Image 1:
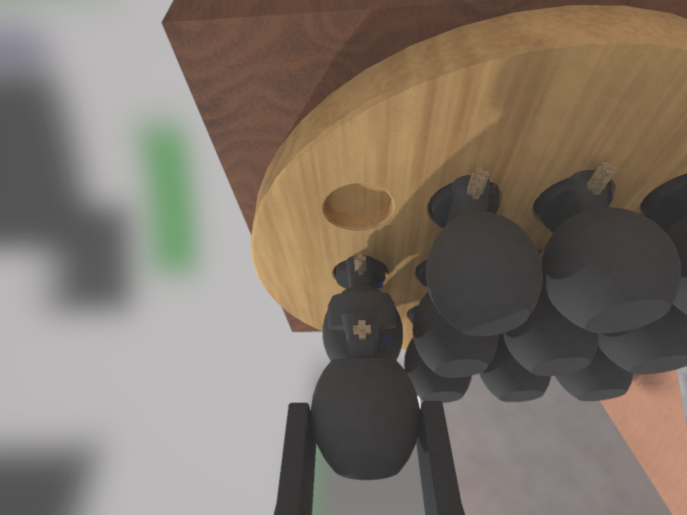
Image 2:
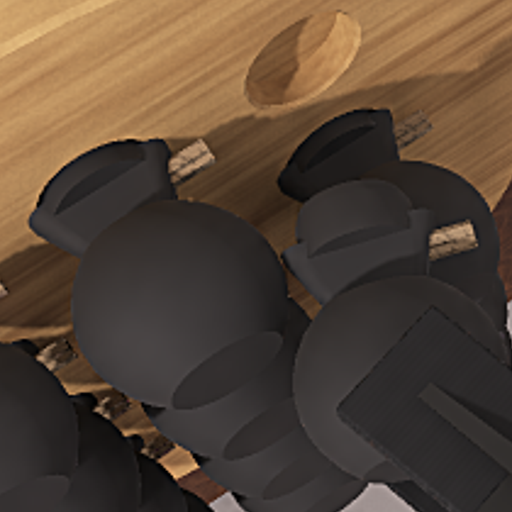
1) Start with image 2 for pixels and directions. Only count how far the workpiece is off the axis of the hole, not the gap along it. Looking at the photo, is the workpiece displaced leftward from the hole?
Yes
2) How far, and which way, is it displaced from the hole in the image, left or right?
9 mm left
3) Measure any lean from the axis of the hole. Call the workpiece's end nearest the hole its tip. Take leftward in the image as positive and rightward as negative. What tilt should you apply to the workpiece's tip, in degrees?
18°
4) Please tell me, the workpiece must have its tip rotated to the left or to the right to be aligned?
To the left.
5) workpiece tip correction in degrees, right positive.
-18
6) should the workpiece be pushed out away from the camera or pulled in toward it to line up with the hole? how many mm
pushed out away from the camera, 2 mm
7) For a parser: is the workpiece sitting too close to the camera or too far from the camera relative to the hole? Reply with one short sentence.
It is too close to the camera.
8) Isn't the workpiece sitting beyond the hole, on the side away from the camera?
No
